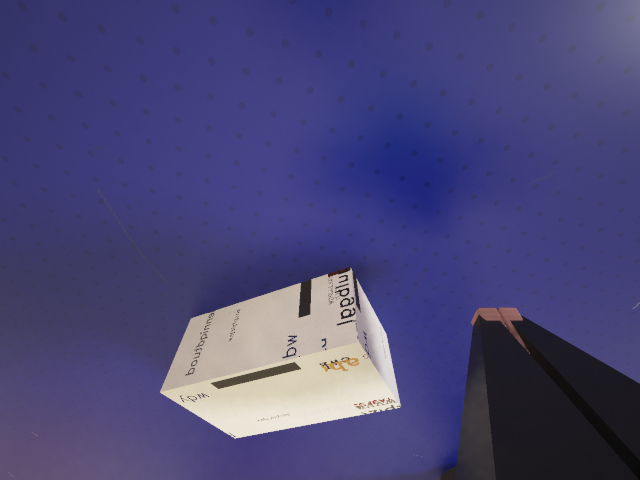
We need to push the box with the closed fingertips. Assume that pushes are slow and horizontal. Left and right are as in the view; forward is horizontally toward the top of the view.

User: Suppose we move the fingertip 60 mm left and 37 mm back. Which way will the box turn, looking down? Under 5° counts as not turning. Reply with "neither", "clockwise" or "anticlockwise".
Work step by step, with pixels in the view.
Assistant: The push goes from (492, 314) to (304, 374).
In the view, it goes mostly left.
The center of mass is at (287, 359). Projected to the push's height, it's at (285, 381).
The push's line passes through the center of mass.
Pushing left, through the center of mass, slides it with almost no turn.
Answer: neither

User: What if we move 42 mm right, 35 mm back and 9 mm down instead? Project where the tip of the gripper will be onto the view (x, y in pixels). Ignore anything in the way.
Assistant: (556, 351)

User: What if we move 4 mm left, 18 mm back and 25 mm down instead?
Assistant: (440, 292)

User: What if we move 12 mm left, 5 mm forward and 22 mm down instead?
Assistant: (436, 256)
